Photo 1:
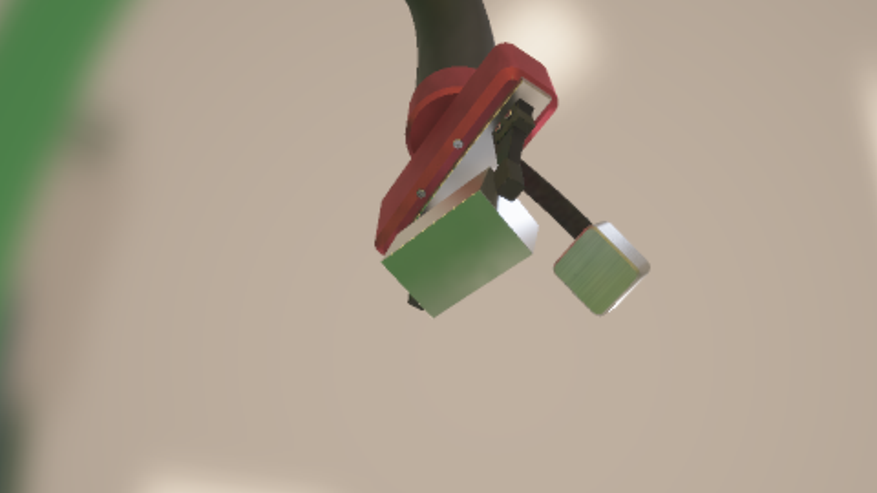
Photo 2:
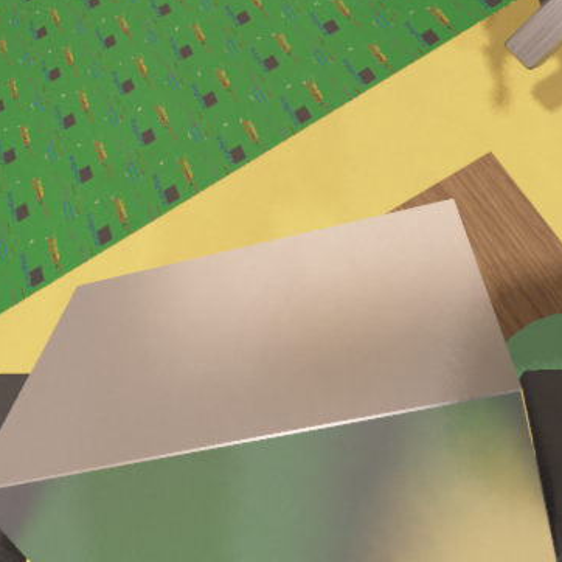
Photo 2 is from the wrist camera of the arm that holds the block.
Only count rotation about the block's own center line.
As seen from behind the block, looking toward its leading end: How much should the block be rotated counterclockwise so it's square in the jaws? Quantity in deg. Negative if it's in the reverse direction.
-15
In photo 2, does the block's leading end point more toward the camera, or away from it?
Away
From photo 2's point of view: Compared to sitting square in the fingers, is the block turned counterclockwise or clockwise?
Counterclockwise
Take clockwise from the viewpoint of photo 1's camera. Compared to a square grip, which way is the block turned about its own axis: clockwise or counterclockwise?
Clockwise
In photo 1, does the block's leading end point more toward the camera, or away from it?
Toward
